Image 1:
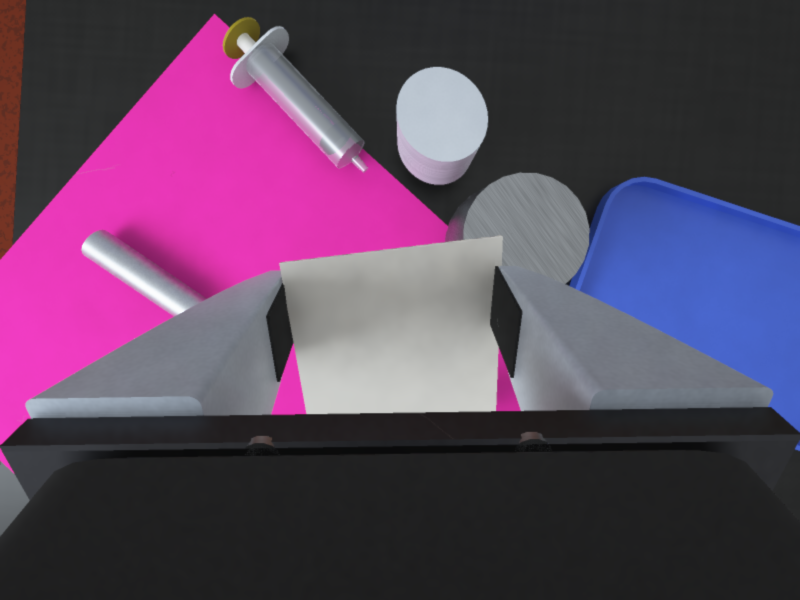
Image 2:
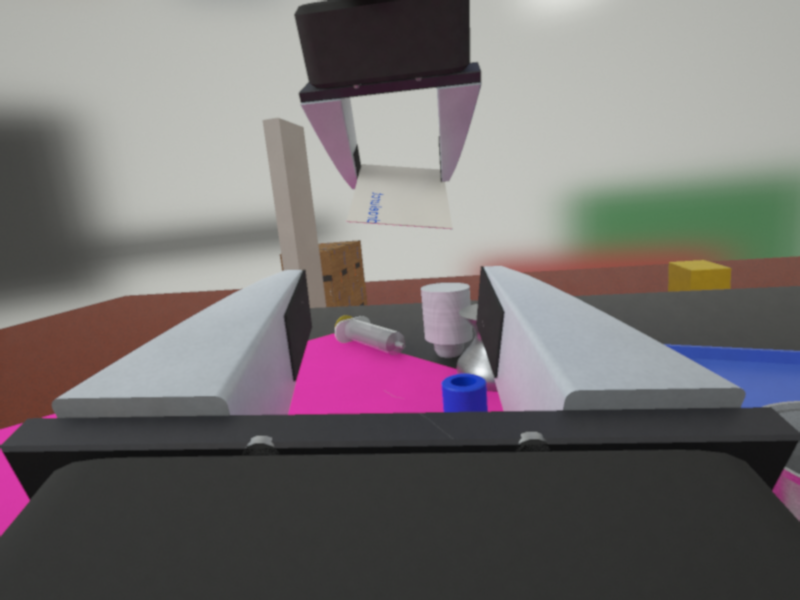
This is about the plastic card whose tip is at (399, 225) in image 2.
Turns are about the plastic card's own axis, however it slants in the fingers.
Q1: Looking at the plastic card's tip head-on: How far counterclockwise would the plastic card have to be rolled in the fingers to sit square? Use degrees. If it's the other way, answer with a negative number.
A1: 10.2
